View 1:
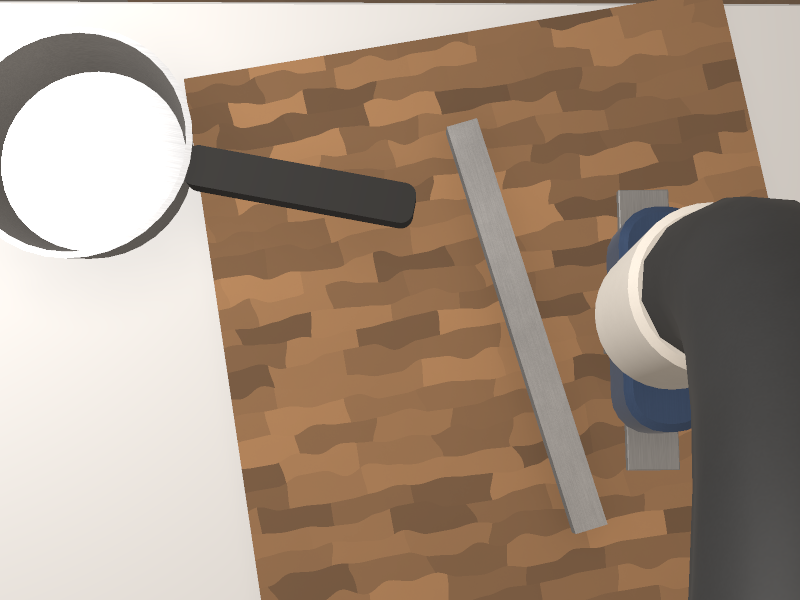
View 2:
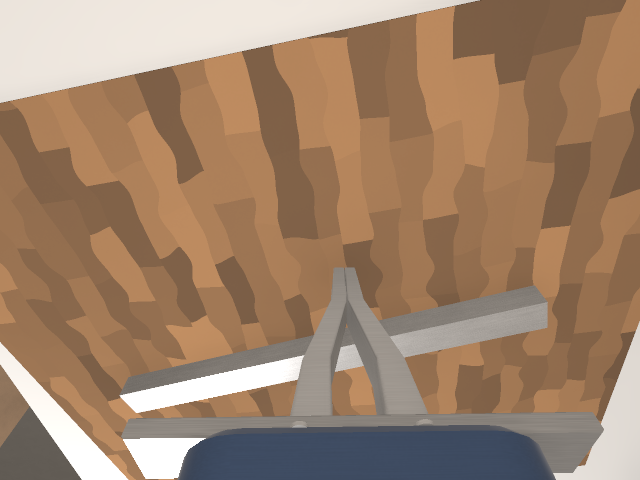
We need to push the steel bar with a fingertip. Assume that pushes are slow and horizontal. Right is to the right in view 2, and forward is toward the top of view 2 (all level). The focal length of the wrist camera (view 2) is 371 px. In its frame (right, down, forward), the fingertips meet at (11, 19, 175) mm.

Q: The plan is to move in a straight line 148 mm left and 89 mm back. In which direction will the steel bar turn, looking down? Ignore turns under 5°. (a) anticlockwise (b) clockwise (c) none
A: c

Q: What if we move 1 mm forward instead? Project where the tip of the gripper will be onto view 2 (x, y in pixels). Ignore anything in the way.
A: (344, 278)

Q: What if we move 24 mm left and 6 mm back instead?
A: (294, 290)
